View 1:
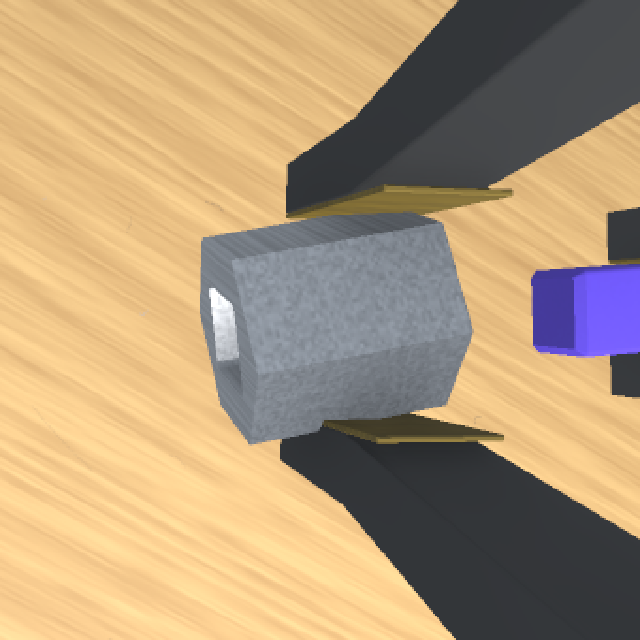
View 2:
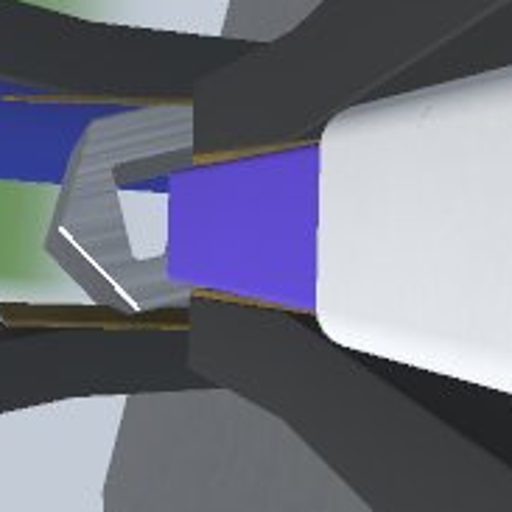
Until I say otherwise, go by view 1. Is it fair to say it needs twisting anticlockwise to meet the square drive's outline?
Yes

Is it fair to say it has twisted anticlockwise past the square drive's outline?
No

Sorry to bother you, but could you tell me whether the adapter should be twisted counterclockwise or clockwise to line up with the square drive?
Counterclockwise

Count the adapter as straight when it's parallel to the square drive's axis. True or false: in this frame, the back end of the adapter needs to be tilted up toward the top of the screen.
True

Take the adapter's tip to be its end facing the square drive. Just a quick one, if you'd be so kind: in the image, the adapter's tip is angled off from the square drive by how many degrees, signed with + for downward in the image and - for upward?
-6.1°

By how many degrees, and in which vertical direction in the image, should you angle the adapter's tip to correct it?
6.1° down

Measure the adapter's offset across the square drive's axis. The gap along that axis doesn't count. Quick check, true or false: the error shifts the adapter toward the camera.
True

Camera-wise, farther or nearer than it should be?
Nearer

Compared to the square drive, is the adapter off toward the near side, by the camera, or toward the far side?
Toward the near side, 1.9 mm.

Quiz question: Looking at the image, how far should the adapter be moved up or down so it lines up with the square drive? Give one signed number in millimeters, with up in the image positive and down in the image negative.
-3.0 mm

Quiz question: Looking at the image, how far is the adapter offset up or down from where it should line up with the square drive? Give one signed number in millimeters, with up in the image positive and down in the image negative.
+3.0 mm

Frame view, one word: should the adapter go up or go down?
down

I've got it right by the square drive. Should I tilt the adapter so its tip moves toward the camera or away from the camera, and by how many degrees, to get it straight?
Tip away from the camera, 1.9°

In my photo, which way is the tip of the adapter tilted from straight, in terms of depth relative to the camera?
Toward the camera
